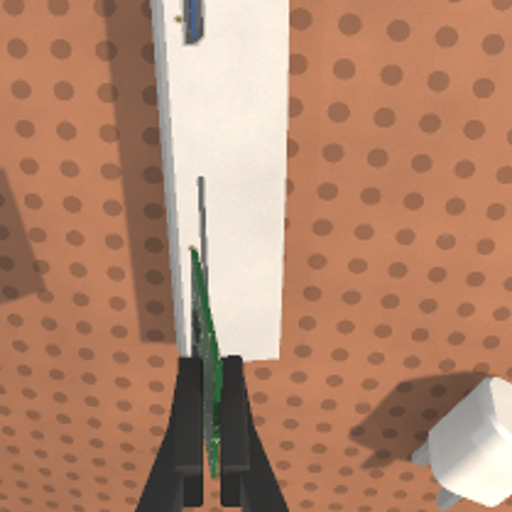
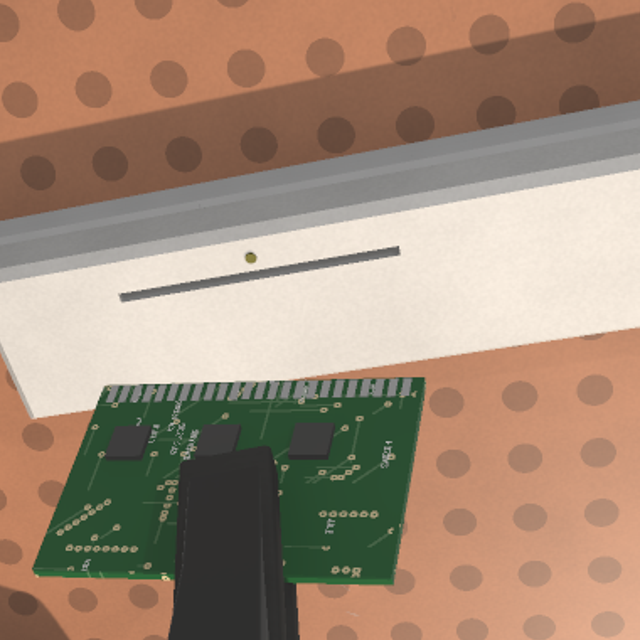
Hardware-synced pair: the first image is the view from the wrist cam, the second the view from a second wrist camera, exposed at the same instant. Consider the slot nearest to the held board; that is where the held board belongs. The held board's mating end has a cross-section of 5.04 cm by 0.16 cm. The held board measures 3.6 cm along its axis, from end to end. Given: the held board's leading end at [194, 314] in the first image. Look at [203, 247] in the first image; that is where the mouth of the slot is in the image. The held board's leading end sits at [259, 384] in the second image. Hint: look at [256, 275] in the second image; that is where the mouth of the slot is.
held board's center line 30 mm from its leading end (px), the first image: [211, 406]
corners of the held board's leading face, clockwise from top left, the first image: [190, 249], [196, 248], [197, 369], [191, 370]
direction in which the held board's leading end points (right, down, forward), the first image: [-0.15, -0.75, 0.65]
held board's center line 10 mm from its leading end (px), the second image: [245, 432]
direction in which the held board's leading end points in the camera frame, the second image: [0.22, -0.71, 0.67]
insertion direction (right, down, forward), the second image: [0.09, -0.63, 0.77]
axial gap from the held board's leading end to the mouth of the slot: 37.6 mm
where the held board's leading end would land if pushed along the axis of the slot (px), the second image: [275, 247]
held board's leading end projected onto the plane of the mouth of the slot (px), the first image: [187, 236]
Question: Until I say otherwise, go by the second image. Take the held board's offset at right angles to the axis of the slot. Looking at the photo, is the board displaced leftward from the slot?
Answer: No
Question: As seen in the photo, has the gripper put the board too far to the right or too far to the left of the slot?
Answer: It has put it too far to the right.
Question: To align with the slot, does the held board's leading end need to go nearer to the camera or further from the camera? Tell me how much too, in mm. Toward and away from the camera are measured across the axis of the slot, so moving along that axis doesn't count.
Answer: further, 6.2 mm
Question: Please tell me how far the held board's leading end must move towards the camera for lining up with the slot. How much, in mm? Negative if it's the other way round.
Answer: -6.2
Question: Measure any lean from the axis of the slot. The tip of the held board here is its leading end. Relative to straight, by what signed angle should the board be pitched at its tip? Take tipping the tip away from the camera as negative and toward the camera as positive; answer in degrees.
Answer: -8°
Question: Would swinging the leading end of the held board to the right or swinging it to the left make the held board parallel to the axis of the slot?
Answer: left
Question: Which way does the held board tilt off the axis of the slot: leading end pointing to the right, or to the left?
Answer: right
